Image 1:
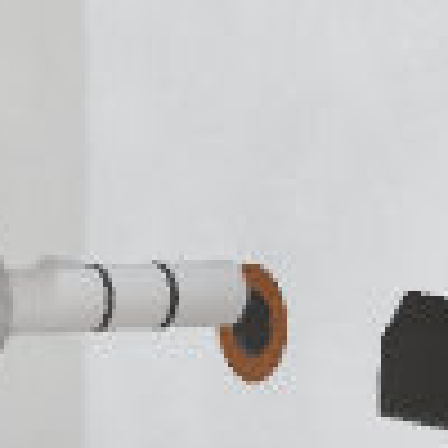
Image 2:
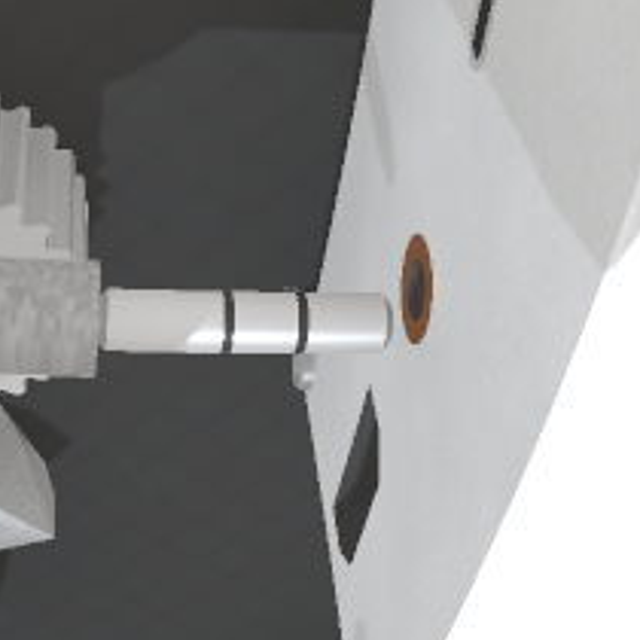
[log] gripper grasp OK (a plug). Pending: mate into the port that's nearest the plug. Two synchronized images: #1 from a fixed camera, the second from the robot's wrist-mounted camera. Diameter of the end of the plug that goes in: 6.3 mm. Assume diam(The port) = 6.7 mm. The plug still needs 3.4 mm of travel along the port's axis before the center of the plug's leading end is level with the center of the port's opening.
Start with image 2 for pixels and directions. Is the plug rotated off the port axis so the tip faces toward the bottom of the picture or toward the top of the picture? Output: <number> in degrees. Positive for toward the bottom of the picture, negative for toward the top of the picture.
0
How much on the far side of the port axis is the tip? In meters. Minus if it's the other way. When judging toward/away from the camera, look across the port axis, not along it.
-0.001
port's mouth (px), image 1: (252, 323)
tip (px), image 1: (235, 292)
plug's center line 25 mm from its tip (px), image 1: (22, 301)
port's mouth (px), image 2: (416, 289)
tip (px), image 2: (387, 322)
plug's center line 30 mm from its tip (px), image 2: (96, 319)
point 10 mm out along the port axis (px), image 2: (323, 289)
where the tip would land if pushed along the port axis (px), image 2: (419, 322)
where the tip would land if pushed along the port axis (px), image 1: (263, 291)
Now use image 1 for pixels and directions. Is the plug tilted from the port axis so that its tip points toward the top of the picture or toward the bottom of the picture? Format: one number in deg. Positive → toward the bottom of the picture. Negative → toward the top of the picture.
0
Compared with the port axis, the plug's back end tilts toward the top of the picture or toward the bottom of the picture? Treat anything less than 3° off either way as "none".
none
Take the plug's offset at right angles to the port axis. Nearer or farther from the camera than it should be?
nearer
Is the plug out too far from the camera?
No
